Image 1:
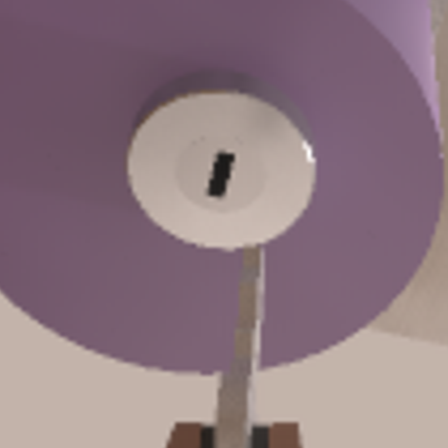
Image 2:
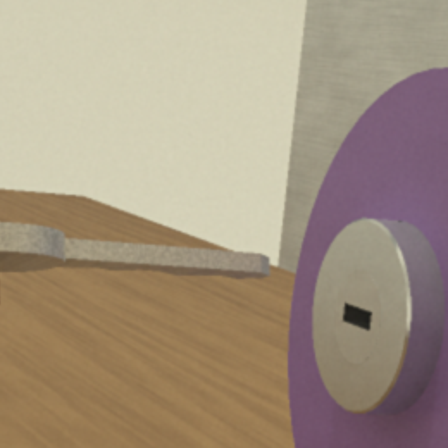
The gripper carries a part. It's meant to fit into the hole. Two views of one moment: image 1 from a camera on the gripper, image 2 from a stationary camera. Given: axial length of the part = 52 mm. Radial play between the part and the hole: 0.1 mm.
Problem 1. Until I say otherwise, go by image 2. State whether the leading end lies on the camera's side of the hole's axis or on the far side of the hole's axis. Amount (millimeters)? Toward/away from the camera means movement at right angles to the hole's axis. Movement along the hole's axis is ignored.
1 mm to the camera's side

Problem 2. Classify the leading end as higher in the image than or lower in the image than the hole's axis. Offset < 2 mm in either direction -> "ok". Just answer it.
higher

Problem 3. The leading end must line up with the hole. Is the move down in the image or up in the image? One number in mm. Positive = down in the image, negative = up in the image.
+7

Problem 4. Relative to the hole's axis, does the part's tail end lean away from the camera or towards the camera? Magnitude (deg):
0°

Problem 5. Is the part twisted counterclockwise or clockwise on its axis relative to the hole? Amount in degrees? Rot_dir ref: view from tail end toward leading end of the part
16° counterclockwise
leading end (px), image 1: (254, 251)
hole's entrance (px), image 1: (220, 174)
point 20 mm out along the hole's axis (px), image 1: (209, 250)
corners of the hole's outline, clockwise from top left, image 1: (217, 150), (235, 154), (223, 199), (205, 194)
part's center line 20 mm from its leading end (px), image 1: (247, 338)
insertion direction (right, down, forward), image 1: [0.00, -0.68, 0.73]
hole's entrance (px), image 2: (357, 316)
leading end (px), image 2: (265, 267)
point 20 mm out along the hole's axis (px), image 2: (241, 311)
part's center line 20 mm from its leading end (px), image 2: (140, 258)
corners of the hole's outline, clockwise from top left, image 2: (344, 302), (372, 312), (370, 331), (342, 321)
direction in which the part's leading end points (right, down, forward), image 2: [0.87, -0.03, 0.50]
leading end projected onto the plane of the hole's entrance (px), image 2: (364, 274)
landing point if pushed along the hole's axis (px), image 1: (260, 187)
